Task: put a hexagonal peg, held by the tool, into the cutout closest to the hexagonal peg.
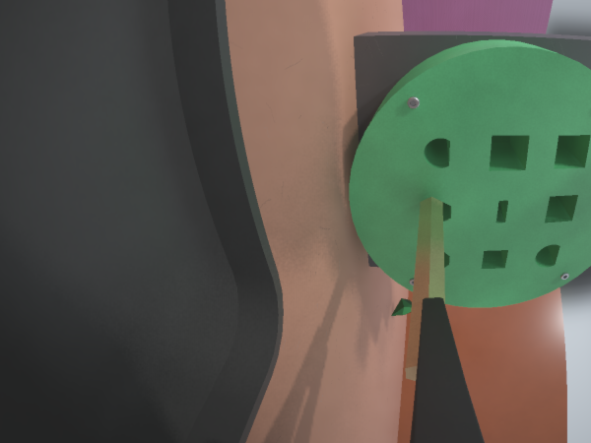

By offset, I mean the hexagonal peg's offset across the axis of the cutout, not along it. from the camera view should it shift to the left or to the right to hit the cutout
to the right
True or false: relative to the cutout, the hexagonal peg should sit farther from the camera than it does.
True
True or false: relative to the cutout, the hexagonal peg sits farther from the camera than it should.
False
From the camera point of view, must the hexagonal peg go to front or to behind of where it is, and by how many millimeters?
To behind, 4 mm
